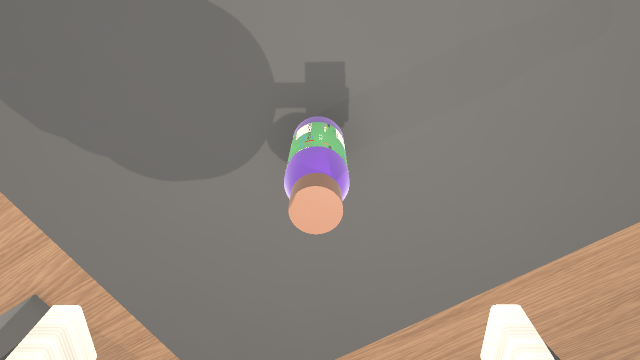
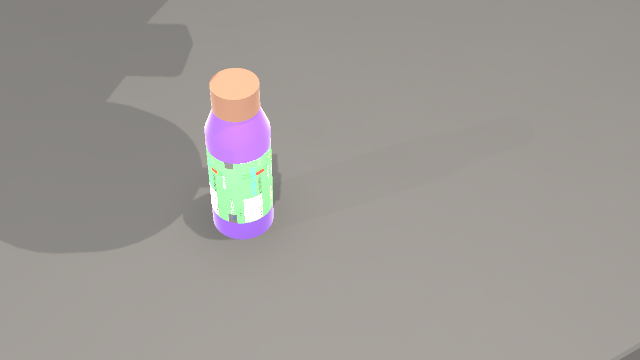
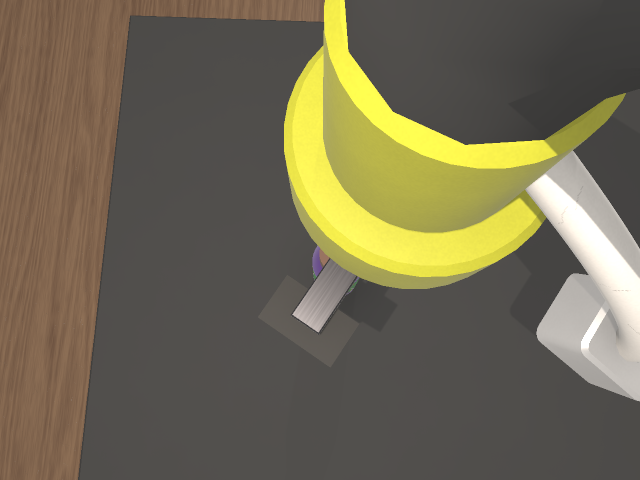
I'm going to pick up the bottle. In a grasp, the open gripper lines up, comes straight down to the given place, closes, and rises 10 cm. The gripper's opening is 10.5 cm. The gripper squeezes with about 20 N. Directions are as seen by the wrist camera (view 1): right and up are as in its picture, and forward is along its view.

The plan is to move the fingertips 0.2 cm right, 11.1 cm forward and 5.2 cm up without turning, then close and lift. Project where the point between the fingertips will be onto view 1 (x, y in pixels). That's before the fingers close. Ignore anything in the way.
(307, 158)

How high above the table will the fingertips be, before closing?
8.6 cm

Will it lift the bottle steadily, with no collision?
No.

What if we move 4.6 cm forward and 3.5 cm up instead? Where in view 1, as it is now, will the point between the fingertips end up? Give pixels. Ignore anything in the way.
(296, 195)

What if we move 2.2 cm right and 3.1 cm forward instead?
(357, 297)

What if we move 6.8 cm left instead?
(30, 331)

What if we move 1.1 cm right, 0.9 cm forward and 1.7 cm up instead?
(329, 261)

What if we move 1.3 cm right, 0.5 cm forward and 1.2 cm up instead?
(334, 280)

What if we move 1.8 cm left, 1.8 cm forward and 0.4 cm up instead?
(232, 297)
